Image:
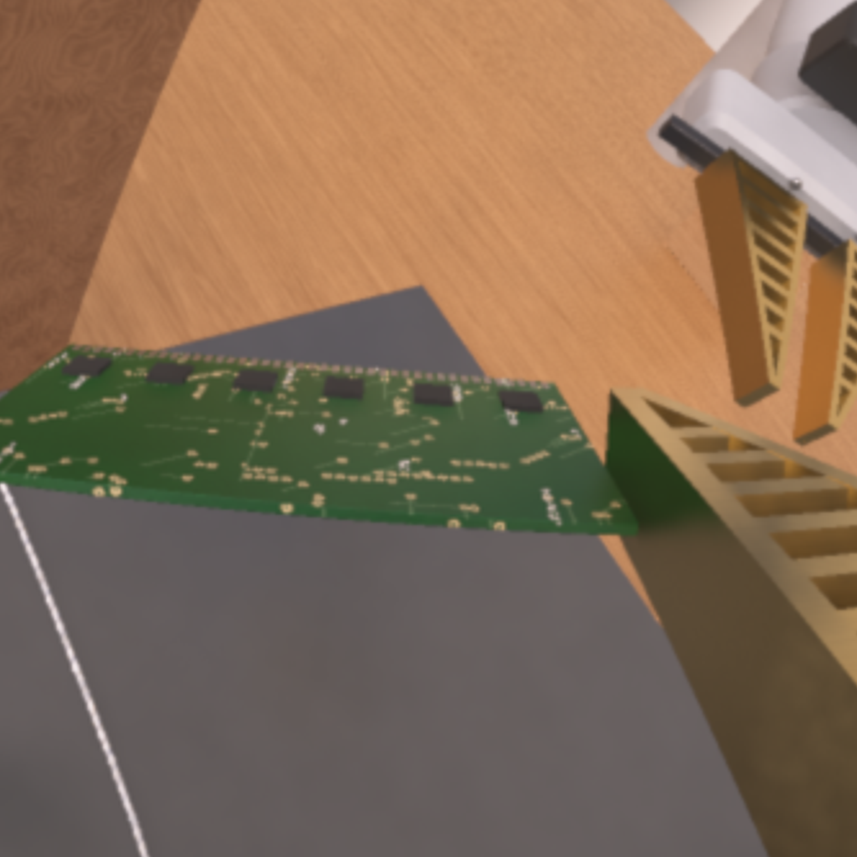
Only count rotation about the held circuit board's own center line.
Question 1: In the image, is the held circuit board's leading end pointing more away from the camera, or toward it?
Away
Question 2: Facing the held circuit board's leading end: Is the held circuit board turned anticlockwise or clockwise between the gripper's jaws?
Anticlockwise
